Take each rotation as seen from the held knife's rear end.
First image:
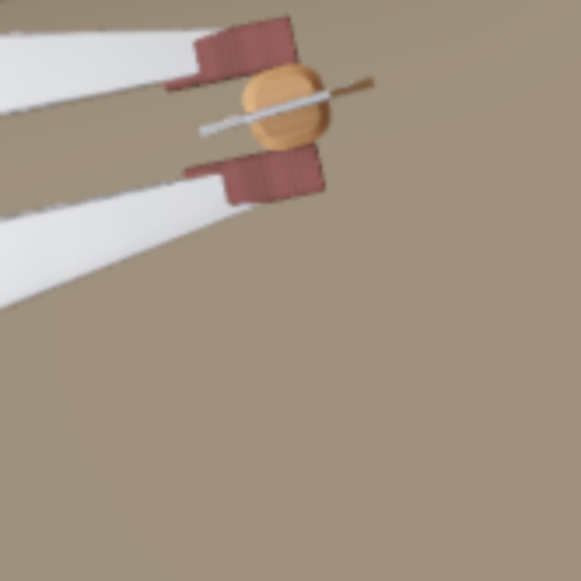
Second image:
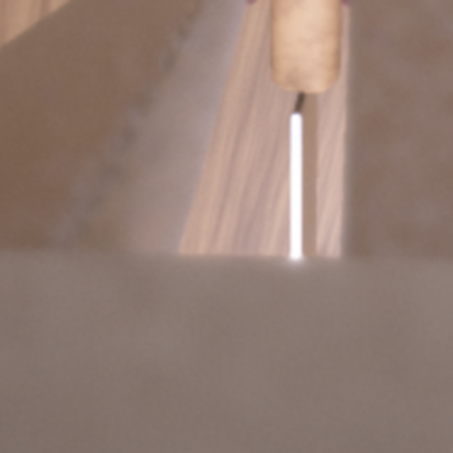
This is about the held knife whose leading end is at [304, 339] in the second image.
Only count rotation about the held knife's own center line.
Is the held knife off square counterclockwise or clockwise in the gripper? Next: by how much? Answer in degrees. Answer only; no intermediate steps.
clockwise, 5°
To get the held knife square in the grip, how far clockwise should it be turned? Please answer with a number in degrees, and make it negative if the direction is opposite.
-5
